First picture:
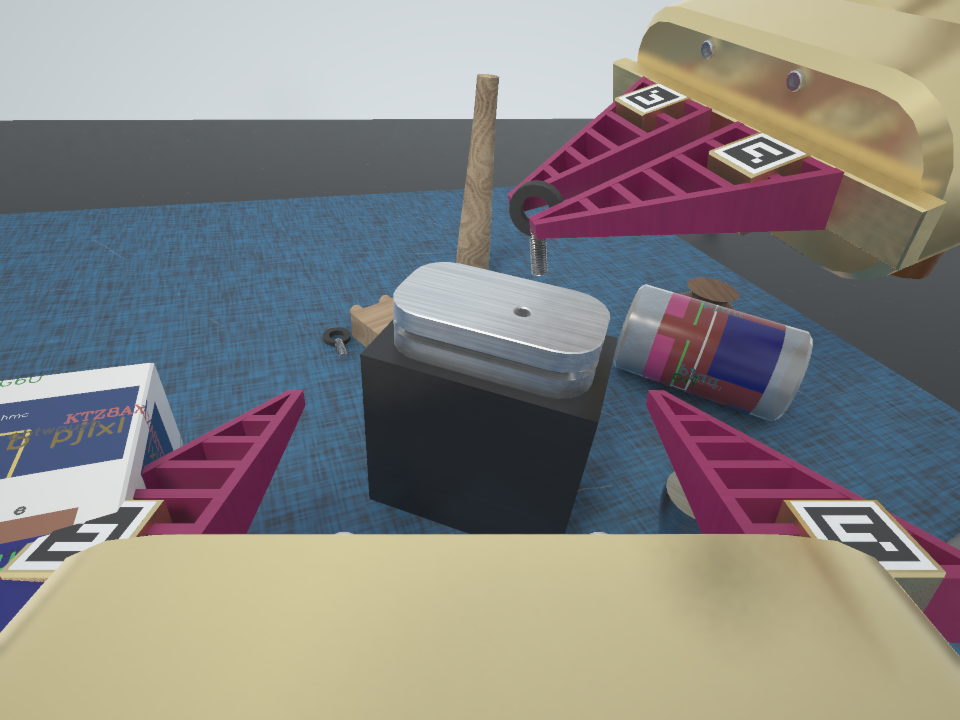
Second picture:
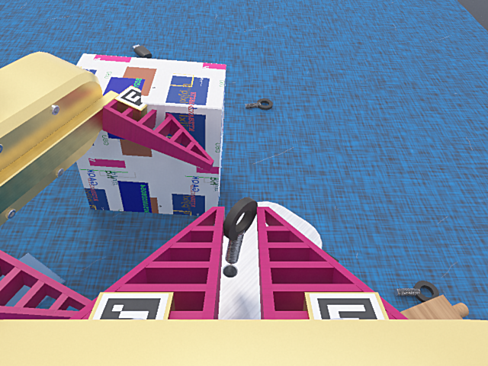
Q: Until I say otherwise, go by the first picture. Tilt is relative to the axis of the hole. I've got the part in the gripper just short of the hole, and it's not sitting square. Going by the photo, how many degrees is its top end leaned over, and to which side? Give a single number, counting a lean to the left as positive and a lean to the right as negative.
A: 11°
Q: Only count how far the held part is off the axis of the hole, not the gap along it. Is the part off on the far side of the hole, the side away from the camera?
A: Yes
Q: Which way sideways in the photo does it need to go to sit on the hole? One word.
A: left
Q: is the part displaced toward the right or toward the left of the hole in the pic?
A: toward the right
